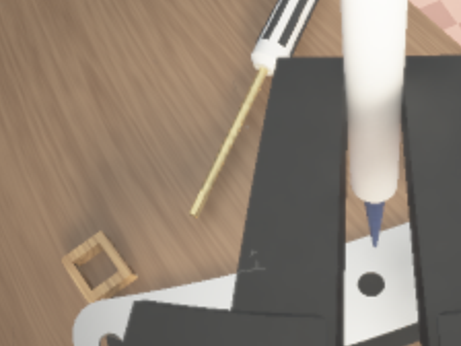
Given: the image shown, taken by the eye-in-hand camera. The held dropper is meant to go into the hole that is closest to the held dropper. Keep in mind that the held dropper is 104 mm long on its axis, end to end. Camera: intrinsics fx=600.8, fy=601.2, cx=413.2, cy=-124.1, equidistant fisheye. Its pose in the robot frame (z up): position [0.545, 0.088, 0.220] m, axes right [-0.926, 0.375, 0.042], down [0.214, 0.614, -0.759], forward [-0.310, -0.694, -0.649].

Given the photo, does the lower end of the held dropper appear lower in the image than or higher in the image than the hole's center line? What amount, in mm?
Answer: higher, 7.3 mm
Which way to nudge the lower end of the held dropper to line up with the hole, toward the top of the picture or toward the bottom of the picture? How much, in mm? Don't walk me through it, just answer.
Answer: down, 7.3 mm
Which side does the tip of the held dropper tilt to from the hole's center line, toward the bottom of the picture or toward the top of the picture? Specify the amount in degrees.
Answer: down, 9°
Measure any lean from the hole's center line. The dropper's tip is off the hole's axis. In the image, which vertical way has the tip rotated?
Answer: Down
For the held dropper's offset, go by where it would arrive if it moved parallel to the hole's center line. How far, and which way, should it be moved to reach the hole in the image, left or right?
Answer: 1.2 mm left
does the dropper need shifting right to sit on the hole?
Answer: no
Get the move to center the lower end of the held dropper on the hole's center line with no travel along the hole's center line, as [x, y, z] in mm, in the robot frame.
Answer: [3.8, 6.3, 0.0]
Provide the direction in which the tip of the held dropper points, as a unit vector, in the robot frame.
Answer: [0.06, 0.14, -0.99]
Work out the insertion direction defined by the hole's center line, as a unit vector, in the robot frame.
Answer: [0.00, 0.00, -1.00]
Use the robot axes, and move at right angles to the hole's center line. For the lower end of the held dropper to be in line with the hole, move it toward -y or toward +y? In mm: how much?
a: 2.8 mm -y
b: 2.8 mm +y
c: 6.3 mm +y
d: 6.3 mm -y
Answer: c
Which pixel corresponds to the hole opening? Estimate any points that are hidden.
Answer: (371, 284)
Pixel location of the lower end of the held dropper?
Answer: (375, 245)
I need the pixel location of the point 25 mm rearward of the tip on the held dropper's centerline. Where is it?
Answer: (374, 204)
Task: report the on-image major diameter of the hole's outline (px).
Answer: 28 px
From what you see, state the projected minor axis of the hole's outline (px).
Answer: 25 px
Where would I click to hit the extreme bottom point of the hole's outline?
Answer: (370, 296)
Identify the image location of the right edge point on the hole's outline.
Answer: (384, 284)
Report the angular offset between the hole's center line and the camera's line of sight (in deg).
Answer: 11°
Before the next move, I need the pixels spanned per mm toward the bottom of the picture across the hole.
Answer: 3.3
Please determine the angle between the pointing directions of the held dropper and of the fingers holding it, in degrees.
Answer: 78°
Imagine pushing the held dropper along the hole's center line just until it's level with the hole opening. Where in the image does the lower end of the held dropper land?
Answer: (375, 260)
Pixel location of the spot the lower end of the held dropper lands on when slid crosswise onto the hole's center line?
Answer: (369, 271)
